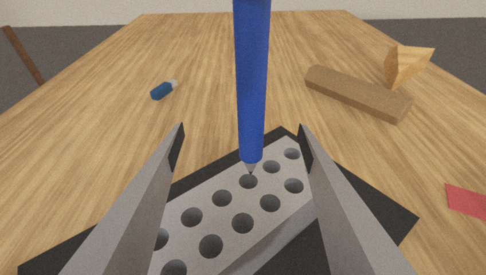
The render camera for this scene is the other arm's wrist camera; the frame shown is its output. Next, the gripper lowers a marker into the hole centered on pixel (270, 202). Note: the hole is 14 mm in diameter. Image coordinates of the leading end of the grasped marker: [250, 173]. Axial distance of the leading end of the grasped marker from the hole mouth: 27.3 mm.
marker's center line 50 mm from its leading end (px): [251, 101]
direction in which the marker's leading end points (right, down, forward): [0.02, 0.75, 0.66]
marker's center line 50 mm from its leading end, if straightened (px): [251, 100]
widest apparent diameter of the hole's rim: 21 px
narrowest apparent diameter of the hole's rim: 18 px

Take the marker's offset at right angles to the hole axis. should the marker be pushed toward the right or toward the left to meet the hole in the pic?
toward the right

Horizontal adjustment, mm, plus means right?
13 mm

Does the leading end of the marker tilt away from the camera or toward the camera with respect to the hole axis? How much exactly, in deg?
away, 0.7°
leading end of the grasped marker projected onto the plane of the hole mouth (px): [250, 200]
